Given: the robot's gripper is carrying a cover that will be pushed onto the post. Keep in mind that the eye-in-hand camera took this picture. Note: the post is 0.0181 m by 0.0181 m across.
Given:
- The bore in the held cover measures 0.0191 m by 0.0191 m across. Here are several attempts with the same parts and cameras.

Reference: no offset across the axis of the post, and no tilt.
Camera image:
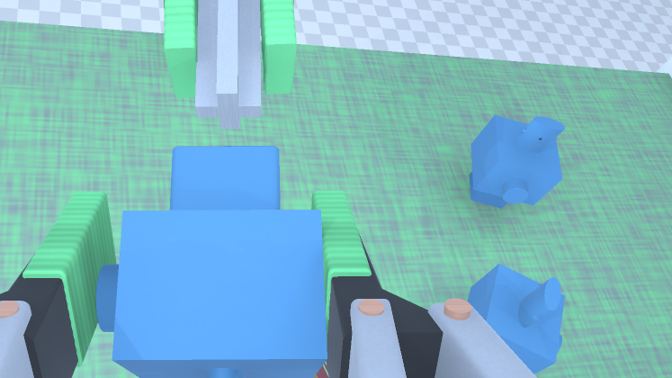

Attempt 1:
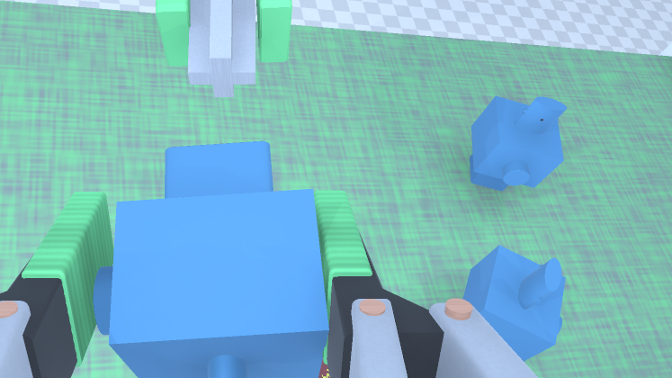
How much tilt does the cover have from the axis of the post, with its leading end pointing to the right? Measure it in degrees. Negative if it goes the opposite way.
-2
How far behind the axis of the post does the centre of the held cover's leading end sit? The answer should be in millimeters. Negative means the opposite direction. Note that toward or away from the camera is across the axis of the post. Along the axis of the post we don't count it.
8.7
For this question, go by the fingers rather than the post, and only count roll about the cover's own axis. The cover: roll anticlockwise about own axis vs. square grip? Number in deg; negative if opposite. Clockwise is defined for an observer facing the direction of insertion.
2
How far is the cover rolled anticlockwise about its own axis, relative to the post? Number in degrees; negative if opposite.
2
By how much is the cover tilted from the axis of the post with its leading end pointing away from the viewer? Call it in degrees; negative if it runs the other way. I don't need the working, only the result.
8
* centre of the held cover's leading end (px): (221, 172)
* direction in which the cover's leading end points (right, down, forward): [-0.06, -0.90, 0.44]

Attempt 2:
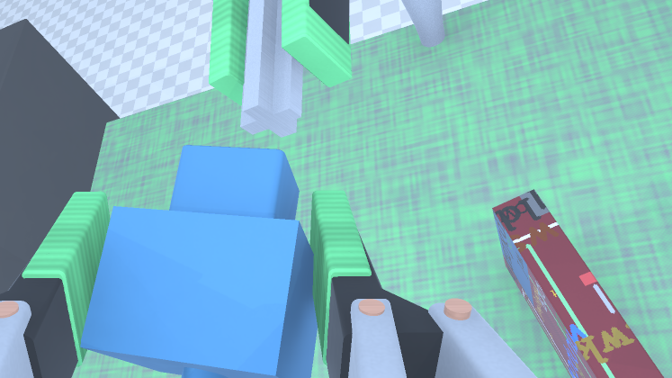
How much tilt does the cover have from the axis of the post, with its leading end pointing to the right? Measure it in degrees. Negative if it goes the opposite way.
6
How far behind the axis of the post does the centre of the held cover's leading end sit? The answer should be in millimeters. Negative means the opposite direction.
-7.2
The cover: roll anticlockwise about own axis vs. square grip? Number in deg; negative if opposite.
13
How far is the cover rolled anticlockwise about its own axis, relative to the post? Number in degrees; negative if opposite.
-27
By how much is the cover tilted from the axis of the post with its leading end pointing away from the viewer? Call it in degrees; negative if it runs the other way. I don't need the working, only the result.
-2
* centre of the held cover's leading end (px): (243, 169)
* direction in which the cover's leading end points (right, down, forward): [0.16, -0.95, 0.27]

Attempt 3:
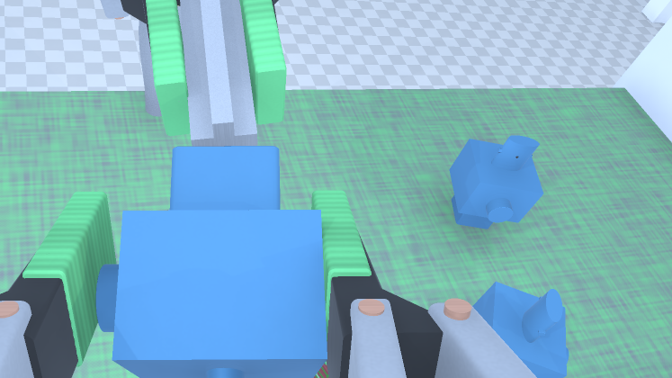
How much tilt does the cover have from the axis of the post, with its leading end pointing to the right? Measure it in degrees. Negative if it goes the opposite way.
6
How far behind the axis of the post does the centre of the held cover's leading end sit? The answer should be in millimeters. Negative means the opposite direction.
-0.1
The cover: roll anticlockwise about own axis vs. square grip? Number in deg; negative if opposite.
0
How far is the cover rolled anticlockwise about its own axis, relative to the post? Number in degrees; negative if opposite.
0
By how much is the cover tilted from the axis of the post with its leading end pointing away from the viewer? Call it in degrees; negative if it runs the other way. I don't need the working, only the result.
-5
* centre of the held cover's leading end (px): (227, 169)
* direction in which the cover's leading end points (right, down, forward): [-0.01, -0.95, 0.32]

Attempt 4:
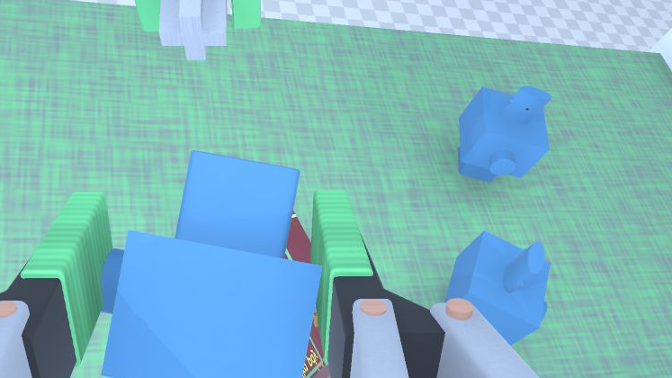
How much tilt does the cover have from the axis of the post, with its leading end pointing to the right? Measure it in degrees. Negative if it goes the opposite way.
10
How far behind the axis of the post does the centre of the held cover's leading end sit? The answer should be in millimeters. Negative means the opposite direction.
1.7
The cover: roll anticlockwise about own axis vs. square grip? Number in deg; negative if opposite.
2
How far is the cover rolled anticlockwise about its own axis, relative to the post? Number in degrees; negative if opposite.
0
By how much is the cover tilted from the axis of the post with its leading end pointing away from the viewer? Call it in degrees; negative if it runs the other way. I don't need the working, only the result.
-19
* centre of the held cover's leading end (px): (247, 168)
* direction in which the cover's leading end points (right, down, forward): [0.18, -0.98, 0.01]

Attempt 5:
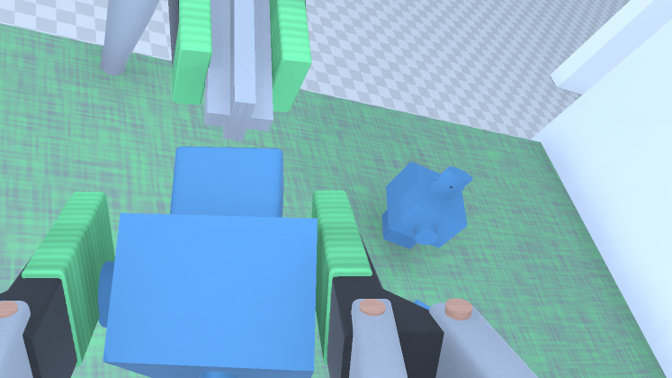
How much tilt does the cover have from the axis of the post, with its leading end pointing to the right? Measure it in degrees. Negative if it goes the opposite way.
4
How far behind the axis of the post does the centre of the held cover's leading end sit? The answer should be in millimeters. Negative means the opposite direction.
2.1
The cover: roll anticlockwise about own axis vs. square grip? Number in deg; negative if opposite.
3
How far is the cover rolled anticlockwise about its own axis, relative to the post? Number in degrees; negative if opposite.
16
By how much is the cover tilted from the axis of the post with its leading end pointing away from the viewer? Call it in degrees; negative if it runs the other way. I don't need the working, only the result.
-6
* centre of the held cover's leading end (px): (233, 169)
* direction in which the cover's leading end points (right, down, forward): [0.05, -0.96, 0.27]

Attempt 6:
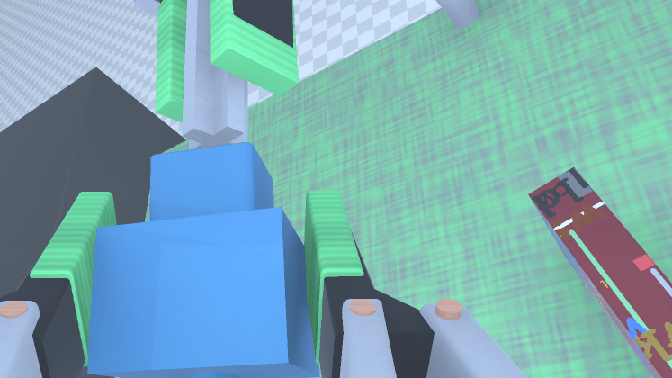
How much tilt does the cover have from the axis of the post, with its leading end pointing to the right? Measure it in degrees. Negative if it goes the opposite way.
-2
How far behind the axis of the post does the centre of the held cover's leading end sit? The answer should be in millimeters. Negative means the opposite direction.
-0.1
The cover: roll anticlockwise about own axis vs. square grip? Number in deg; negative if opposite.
13
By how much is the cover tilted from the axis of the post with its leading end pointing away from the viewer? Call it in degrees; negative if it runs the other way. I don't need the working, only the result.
-3
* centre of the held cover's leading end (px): (215, 169)
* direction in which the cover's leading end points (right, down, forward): [-0.03, -0.96, 0.27]

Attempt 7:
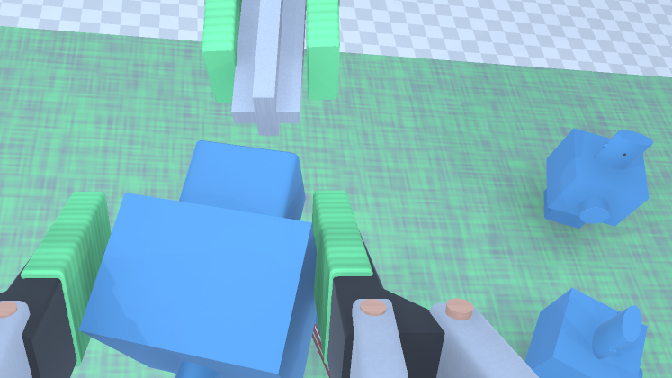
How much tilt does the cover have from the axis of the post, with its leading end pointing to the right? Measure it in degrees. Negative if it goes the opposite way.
9
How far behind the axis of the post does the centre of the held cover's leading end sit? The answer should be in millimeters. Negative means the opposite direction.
5.9
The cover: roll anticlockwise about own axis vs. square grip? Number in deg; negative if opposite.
9
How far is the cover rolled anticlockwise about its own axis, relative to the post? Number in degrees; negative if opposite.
3
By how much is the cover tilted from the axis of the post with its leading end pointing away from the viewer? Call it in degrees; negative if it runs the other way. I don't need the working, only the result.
-2
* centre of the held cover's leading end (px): (254, 171)
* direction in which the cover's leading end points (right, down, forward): [0.23, -0.92, 0.31]
